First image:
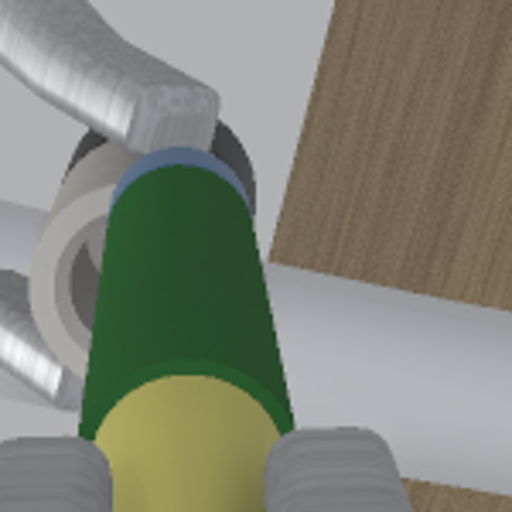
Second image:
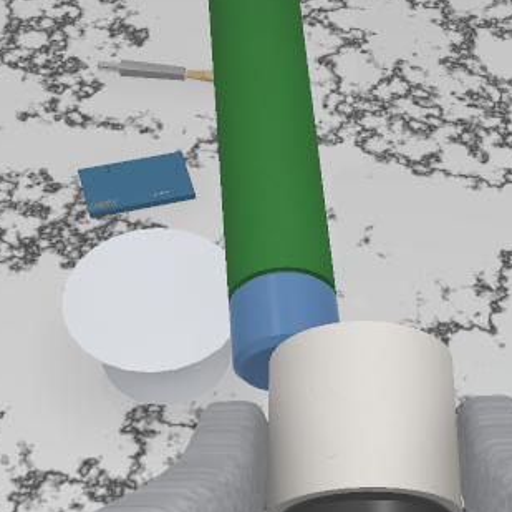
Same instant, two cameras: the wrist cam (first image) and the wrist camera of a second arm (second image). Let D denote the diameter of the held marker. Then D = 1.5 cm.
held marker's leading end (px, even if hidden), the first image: (179, 216)
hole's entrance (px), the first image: (139, 291)
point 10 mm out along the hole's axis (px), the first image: (132, 323)
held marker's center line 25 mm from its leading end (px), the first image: (181, 271)
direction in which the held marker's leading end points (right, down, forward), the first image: [-0.04, -0.37, 0.93]
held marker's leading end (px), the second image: (289, 369)
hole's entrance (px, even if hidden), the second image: (361, 366)
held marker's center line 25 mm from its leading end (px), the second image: (275, 219)
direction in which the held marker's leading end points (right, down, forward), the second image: [0.13, 0.90, -0.40]
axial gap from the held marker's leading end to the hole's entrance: 0.8 mm
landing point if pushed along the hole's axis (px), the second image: (289, 374)
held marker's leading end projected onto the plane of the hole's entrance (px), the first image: (180, 213)

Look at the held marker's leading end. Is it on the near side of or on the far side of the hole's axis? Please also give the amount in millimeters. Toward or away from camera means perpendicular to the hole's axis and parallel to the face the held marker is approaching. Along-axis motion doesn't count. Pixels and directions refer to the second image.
2.3 mm to the far side

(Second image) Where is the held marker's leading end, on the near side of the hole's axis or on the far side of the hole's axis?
far side

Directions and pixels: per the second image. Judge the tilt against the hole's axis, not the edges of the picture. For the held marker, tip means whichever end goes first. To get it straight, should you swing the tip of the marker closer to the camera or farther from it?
farther

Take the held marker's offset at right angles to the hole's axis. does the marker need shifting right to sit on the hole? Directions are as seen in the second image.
yes

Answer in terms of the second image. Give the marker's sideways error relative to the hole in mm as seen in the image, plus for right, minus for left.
-9.6 mm

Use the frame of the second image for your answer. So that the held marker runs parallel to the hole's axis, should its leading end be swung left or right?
left

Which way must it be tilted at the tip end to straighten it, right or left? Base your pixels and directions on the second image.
left
